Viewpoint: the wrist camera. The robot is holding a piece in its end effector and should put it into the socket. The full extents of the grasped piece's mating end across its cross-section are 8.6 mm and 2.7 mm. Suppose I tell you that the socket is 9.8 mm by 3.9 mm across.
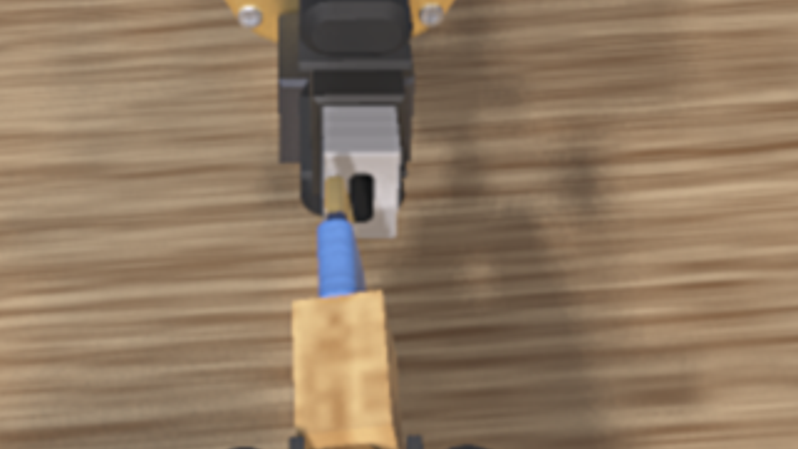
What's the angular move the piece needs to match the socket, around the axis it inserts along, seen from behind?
10.0 degrees clockwise

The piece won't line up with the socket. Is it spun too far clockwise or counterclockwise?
It's spun 10.0° too far counterclockwise.

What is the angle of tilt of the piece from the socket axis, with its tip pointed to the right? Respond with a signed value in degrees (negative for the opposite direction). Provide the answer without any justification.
-0.1

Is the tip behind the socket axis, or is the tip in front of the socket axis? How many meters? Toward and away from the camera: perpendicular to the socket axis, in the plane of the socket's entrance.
0.010 m in front

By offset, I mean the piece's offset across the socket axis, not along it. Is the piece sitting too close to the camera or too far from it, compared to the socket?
Too close

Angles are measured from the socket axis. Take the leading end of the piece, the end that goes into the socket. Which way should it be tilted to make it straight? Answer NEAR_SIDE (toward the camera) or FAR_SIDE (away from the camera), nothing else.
FAR_SIDE

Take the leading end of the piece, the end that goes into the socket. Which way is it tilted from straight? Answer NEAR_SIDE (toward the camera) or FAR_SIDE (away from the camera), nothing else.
NEAR_SIDE

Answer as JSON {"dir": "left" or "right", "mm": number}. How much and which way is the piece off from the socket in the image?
{"dir": "left", "mm": 3}

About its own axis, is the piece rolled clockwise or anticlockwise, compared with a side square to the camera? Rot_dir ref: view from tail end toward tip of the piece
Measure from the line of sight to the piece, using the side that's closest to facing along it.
Anticlockwise
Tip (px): (338, 196)
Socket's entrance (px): (361, 198)
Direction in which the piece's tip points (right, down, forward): [-0.01, -0.67, 0.74]
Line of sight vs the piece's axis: 48.6°
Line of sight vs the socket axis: 42.6°
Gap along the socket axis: 0.011 m
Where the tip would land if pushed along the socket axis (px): (335, 143)
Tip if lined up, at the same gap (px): (365, 252)
